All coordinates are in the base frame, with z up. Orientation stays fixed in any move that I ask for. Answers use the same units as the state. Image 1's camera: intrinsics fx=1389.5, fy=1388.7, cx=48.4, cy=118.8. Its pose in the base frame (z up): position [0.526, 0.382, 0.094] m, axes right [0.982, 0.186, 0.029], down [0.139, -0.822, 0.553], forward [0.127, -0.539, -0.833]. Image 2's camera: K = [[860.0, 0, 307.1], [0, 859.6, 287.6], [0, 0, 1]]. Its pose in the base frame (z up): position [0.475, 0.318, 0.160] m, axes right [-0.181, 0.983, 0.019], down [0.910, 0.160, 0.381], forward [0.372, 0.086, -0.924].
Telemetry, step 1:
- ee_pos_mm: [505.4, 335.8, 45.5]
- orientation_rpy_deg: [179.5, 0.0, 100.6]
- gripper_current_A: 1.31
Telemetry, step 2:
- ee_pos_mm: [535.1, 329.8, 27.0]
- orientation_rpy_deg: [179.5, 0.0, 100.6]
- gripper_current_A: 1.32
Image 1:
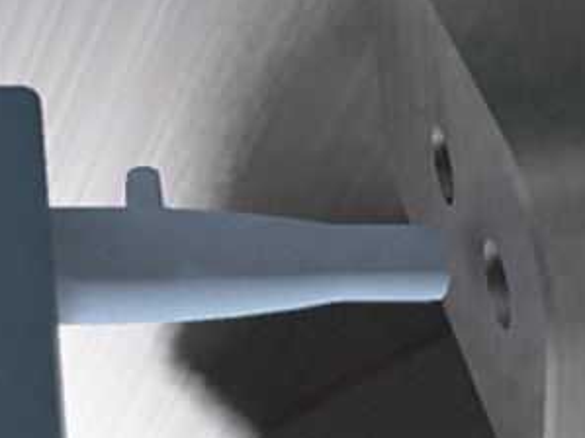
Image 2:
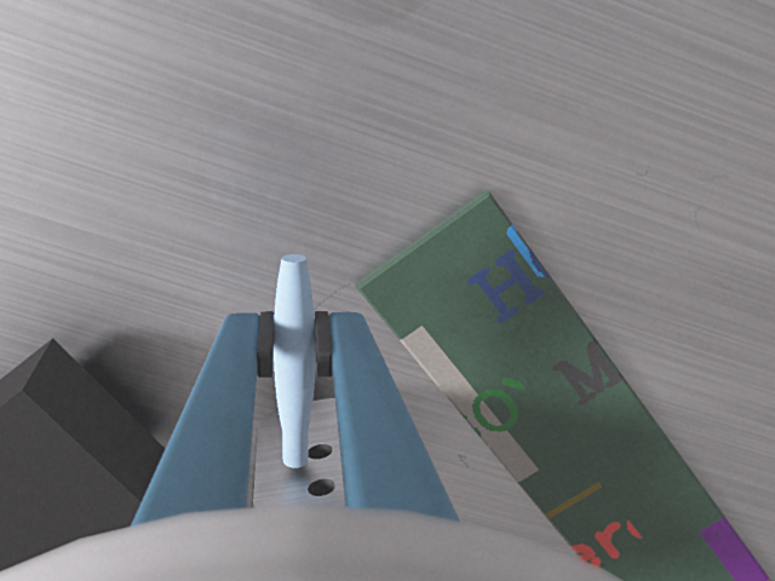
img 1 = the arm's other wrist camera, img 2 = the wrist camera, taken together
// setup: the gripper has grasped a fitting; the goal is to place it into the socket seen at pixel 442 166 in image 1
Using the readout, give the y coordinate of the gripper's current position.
329.8 mm
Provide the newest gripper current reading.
1.32 A
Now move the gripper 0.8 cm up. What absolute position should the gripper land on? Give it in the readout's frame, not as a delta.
[535.1, 329.8, 35.0]
